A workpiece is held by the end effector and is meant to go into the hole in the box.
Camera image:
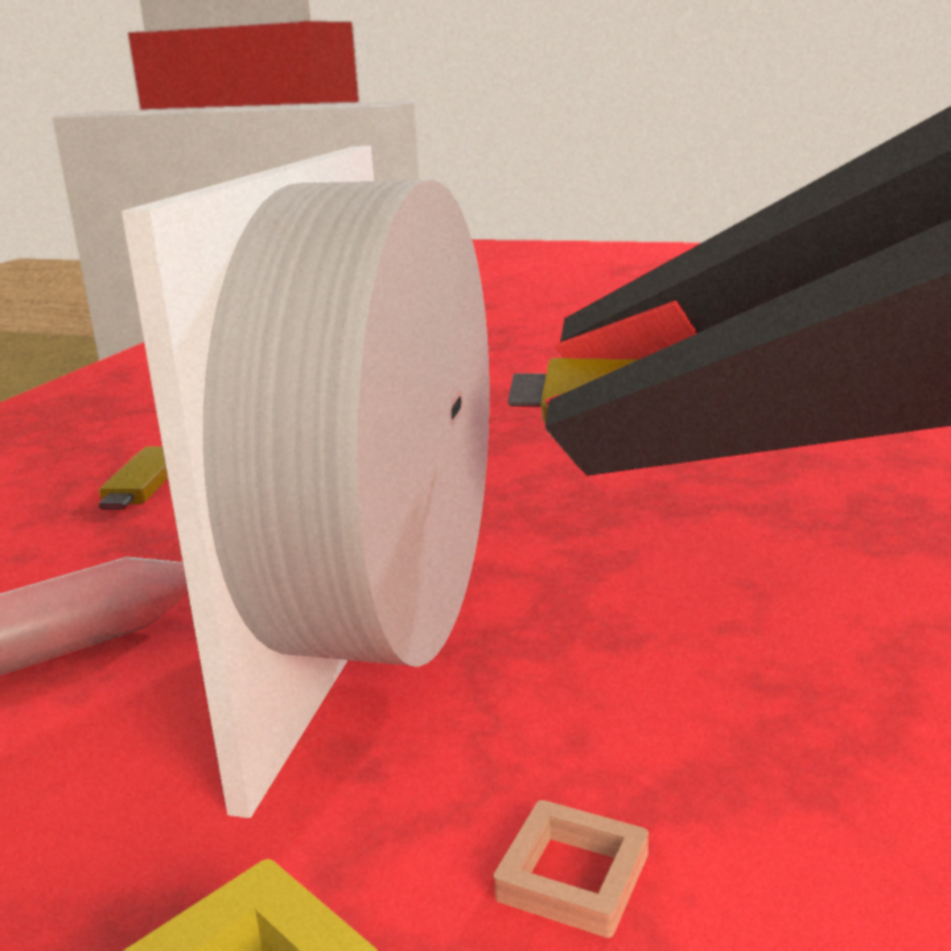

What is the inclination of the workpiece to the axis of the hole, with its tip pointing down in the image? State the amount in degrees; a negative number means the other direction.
0
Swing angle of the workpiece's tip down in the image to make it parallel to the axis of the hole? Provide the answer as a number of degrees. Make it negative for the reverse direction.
0
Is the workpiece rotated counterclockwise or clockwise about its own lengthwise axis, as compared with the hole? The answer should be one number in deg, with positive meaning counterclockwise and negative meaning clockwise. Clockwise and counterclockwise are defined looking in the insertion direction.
28
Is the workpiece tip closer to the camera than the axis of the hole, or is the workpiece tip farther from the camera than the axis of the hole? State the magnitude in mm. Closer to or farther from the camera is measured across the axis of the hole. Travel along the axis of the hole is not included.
Farther, 1 mm
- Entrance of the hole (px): (456, 407)
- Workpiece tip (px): (511, 389)
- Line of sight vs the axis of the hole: 76 degrees
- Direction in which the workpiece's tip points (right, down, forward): [-0.97, -0.04, 0.22]
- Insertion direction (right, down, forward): [-0.97, -0.04, 0.22]
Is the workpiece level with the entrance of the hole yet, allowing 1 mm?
No
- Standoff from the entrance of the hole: 11 mm
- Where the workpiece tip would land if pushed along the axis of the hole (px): (457, 388)
